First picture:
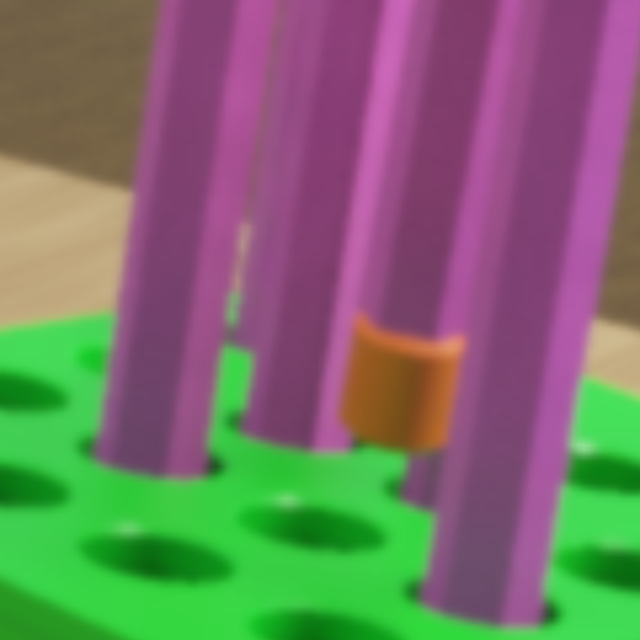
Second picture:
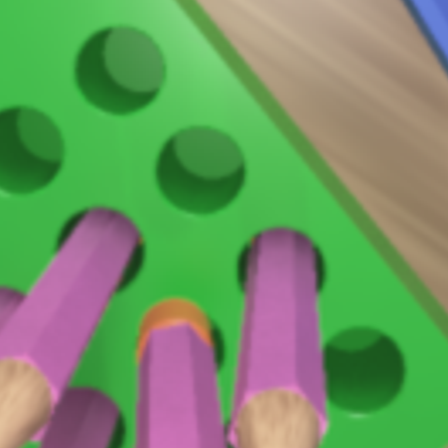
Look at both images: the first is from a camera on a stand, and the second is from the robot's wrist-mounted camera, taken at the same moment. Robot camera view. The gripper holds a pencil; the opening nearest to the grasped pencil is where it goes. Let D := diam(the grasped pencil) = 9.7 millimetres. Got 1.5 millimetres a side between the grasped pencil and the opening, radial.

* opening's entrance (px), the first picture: [311, 524]
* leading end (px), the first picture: [393, 435]
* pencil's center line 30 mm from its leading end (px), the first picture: [457, 93]
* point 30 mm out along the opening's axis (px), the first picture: [368, 173]
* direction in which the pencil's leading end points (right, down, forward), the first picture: [-0.13, 0.92, 0.36]
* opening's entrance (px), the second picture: [180, 351]
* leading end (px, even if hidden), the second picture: [174, 331]
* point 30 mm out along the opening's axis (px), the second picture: [158, 437]
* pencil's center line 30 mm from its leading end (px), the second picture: [178, 419]
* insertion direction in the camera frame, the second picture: [0.01, -0.03, 1.00]
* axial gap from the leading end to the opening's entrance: 8.3 mm
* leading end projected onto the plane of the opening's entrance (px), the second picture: [179, 313]
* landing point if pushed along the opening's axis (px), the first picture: [377, 530]

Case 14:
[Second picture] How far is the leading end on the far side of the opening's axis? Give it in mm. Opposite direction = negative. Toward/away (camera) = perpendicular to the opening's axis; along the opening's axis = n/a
-5.3

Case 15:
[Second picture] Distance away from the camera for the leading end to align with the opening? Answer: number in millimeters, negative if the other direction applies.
5.3

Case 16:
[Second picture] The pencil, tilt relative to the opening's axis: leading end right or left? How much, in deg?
left, 6°
